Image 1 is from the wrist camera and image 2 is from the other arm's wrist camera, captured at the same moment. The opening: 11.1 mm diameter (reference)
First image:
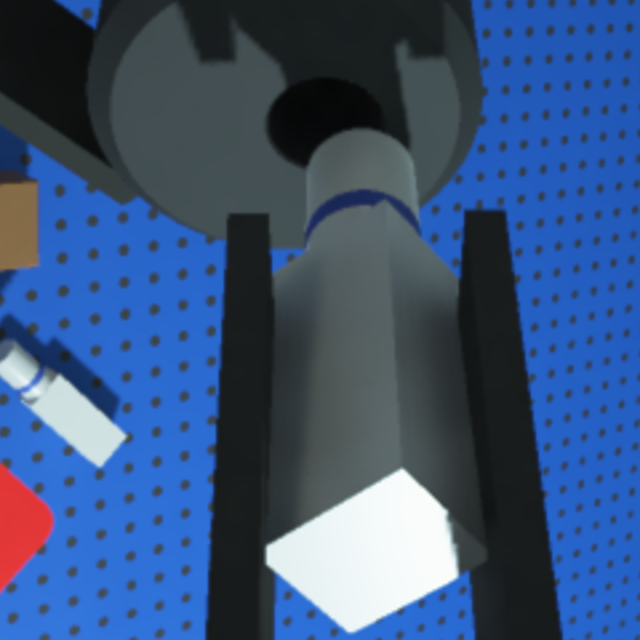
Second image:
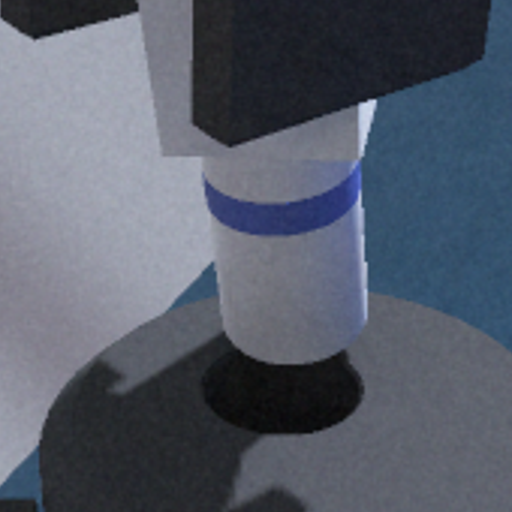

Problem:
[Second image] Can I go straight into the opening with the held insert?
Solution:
No. Swing the held insert's rear end 6° to the right and 6° away from the viewer, pivoting on its leading end. Shift the held insert 1 mm to the left and 5 mm toward the viewer. Then push it straight in.
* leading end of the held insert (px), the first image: [360, 173]
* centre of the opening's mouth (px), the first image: [325, 125]
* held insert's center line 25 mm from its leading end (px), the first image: [366, 331]
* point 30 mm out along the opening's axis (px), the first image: [328, 354]
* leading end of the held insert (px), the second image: [295, 320]
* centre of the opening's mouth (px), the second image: [282, 386]
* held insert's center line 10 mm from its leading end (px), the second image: [284, 204]
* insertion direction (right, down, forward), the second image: [-0.02, 0.75, 0.66]
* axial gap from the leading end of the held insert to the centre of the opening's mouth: 2 mm
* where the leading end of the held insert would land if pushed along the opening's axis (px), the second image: [294, 345]
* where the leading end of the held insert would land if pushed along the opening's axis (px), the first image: [360, 159]
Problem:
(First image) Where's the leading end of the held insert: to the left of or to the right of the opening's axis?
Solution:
right
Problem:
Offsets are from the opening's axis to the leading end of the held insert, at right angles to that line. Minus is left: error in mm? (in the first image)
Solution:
3 mm
